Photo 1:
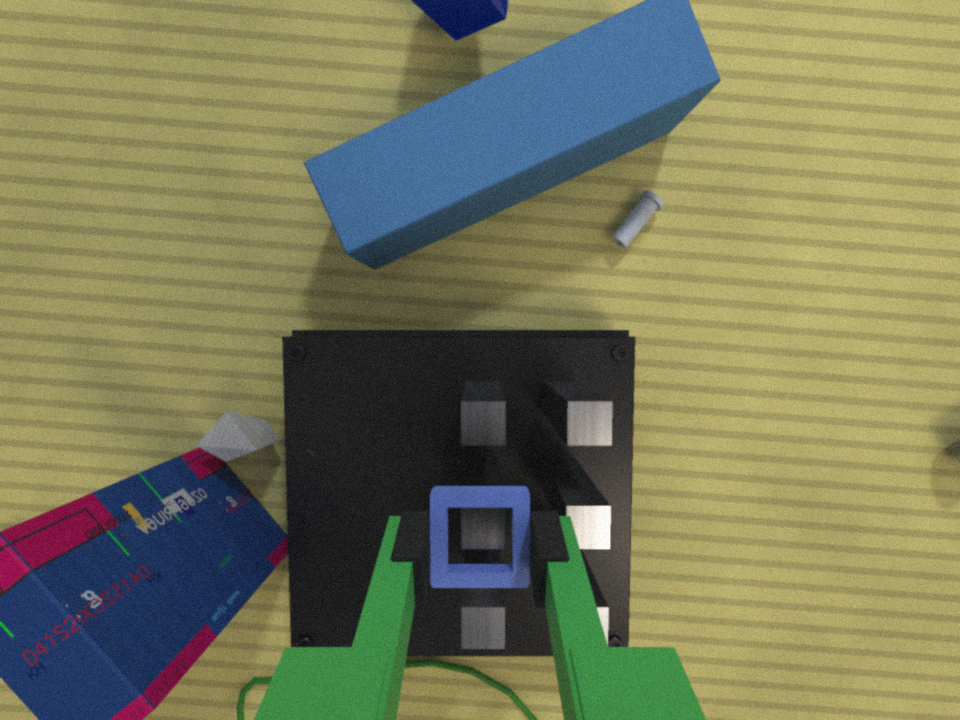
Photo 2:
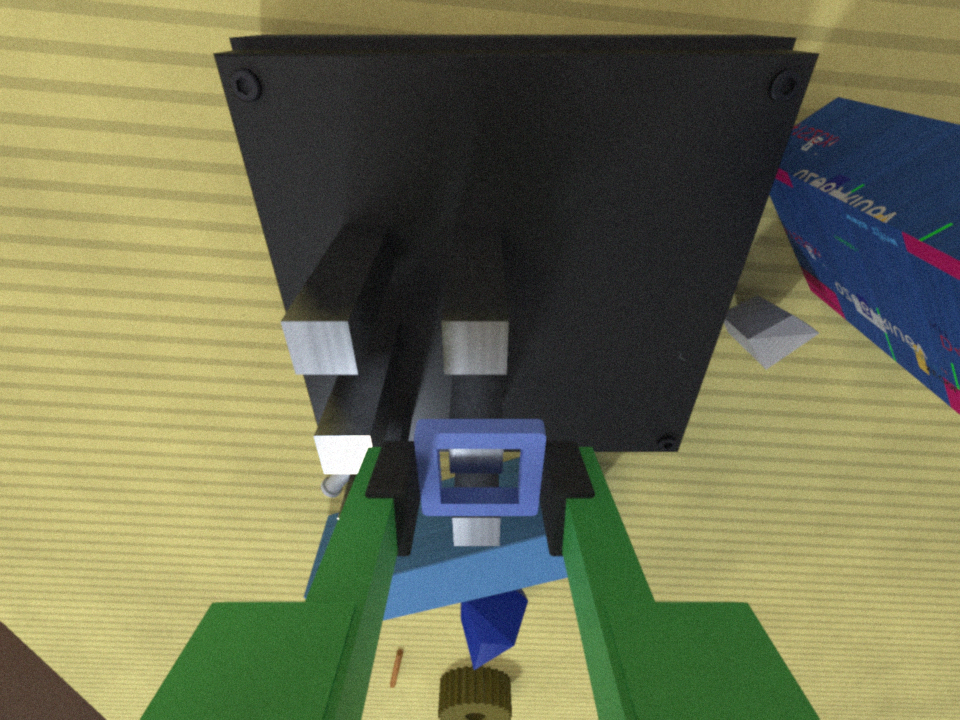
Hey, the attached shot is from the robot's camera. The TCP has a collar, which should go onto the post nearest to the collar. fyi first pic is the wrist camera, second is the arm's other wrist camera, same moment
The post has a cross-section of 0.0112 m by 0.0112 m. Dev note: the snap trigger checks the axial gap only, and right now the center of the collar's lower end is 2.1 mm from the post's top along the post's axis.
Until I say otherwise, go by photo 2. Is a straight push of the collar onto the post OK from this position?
Yes. It's lined up and straight, so push it straight on.
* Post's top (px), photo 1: [483, 527]
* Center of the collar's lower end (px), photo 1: [480, 532]
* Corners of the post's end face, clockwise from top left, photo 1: [461, 506], [505, 506], [505, 548], [461, 548]
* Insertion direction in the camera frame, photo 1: [0.00, -0.07, 1.00]
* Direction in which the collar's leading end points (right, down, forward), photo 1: [0.00, -0.07, 1.00]
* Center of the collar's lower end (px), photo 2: [480, 461]
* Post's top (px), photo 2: [476, 455]
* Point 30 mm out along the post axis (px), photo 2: [474, 600]
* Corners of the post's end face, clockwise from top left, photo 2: [447, 436], [503, 436], [502, 473], [449, 473]
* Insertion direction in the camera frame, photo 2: [0.00, -0.59, 0.81]
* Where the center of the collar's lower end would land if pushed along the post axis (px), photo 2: [479, 454]
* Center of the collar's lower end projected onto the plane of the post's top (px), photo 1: [480, 529]
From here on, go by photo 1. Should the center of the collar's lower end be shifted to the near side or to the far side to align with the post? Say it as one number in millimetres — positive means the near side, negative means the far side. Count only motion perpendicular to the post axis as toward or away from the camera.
0.4
